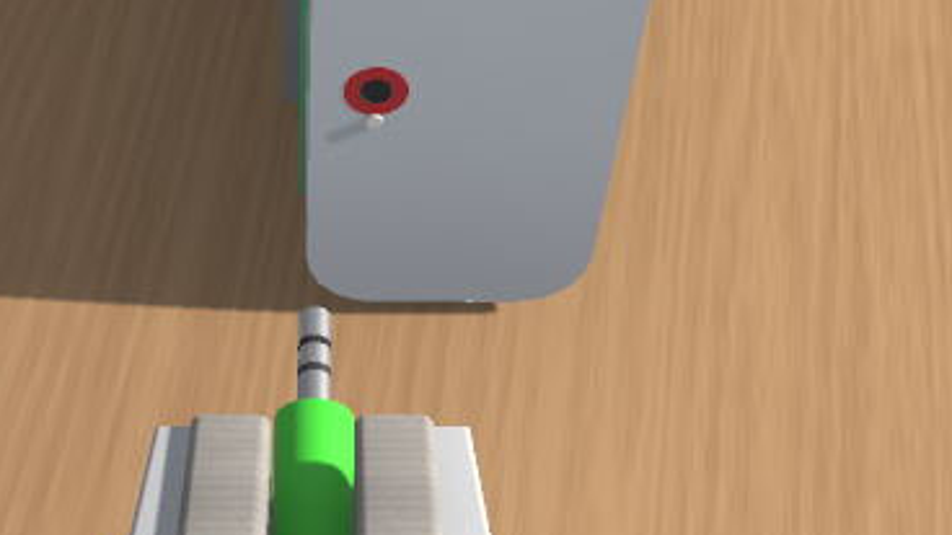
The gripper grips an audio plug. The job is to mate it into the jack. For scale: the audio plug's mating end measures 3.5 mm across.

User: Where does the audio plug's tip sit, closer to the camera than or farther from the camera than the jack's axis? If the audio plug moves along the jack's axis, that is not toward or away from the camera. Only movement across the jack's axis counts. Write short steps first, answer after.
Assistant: Leading end at [315, 312], jack at [376, 91]
Gap along the axis ≈ 36.6 mm
Pushed straight in, it lands at [310, 71]
Its miss has a component of 22.6 px closer to the camera
Scale that way ≈ 6.18 px/mm
Offset = 22.6 / 6.18 = 3.7 mm
So: Closer
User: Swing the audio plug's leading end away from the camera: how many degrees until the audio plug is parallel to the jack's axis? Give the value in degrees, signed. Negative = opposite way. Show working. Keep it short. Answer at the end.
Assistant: Leading end at [315, 312]
20 mm back along its center line: [313, 469]
If it were straight, that would be at [317, 466]
The difference has a component of 3.1 px farther from the camera
At about 5.43 px/mm, that's 3.1 / 5.43 = 0.6 mm
Its tail end leans asin(0.6 / 20) = 2° that way, so its leading end points closer to the camera
So: +2
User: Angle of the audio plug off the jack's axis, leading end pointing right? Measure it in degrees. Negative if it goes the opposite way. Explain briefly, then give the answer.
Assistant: Leading end at [315, 312]
20 mm back along its center line: [313, 469]
If it were straight, that would be at [317, 466]
The difference has a component of 4.5 px left
At about 9.78 px/mm, that's 4.5 / 9.78 = 0.5 mm
Its tail end leans asin(0.5 / 20) = 1° that way, so its leading end points right
So: +1
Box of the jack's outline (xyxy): [359, 79, 392, 103]
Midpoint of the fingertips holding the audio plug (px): [313, 523]
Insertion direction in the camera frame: [-0.02, -0.85, 0.53]
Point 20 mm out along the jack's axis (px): [381, 216]
